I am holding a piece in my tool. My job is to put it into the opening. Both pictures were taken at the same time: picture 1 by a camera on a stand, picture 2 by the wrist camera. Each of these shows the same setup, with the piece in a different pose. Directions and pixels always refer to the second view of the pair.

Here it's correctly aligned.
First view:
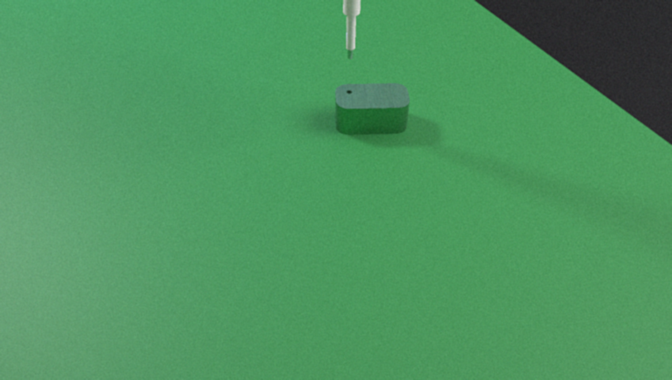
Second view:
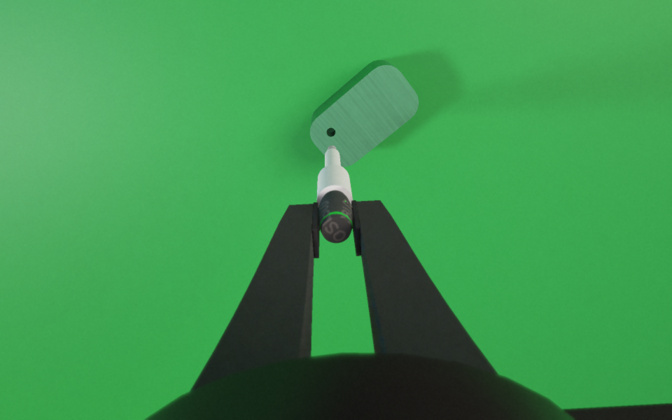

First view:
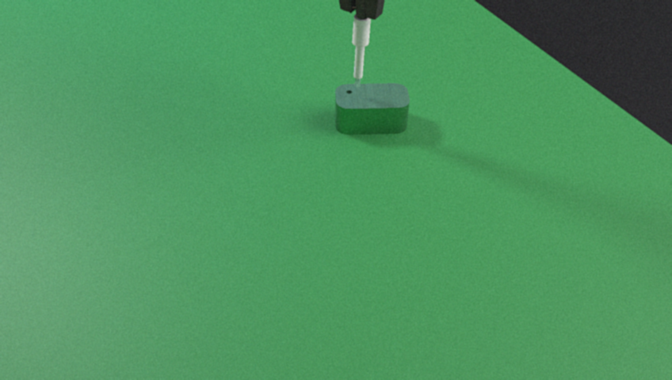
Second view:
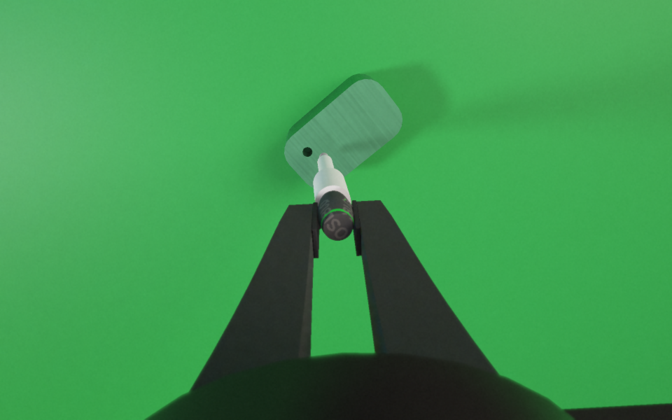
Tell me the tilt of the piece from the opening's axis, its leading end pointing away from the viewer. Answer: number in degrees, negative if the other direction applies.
1
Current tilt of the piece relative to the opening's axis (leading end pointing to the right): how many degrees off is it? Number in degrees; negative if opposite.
-1
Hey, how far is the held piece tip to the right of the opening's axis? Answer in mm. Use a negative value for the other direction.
7

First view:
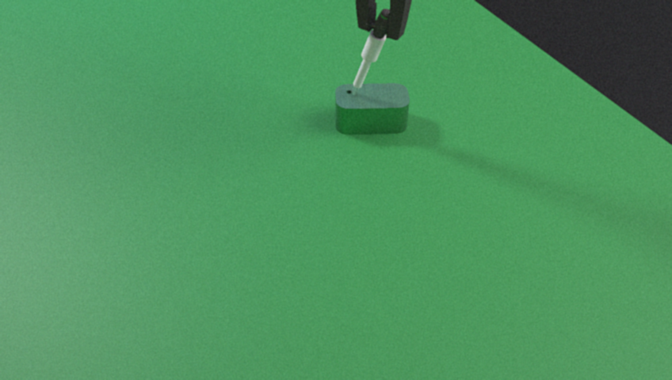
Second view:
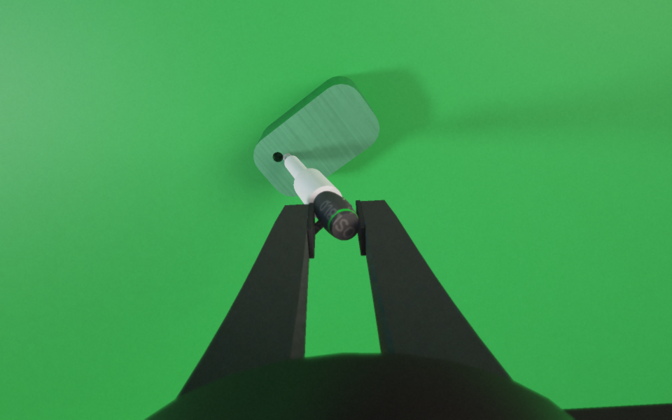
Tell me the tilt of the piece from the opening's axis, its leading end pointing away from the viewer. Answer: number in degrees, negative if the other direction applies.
8
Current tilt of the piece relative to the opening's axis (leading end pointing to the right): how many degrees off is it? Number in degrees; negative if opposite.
-15
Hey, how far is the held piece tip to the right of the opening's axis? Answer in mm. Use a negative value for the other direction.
4

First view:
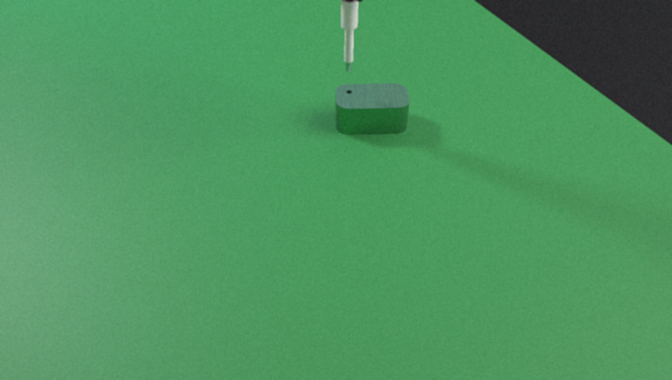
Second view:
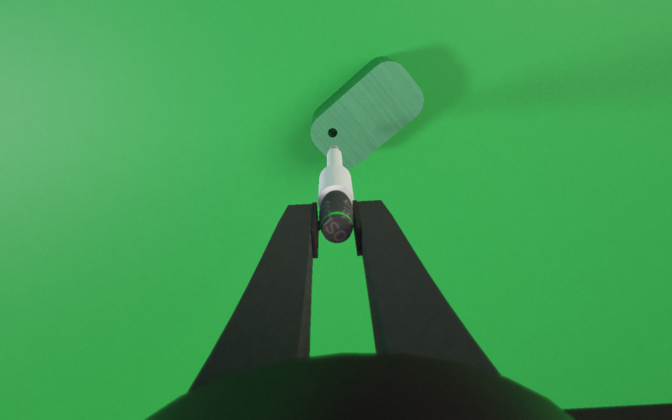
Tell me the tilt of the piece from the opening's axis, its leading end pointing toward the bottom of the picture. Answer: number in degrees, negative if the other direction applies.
0
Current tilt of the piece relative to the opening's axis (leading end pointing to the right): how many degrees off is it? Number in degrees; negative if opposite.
1
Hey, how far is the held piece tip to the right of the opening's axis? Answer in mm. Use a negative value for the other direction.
0

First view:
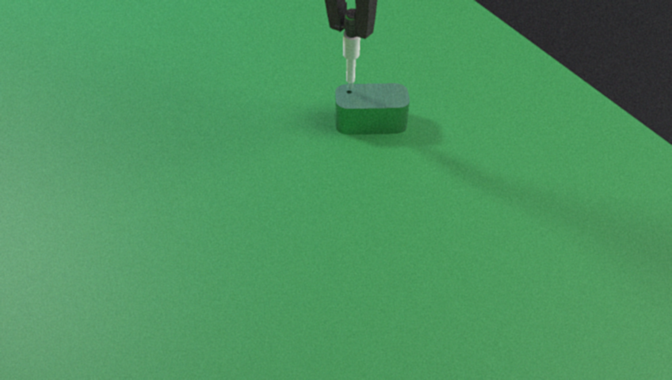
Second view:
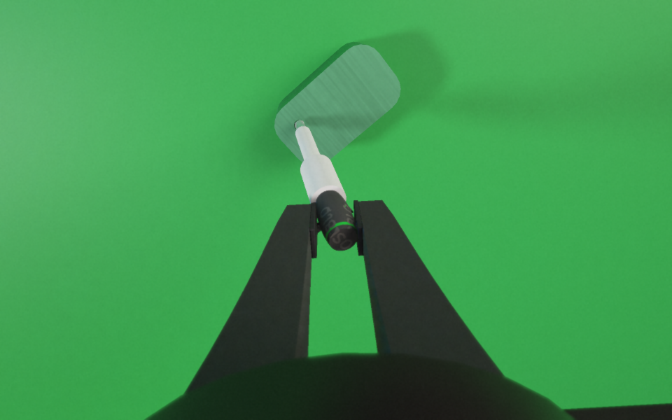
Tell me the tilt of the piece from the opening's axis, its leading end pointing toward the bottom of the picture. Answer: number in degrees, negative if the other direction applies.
-12
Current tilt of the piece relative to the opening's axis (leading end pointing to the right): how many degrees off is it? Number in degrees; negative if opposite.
-9
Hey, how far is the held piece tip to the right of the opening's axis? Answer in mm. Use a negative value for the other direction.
0
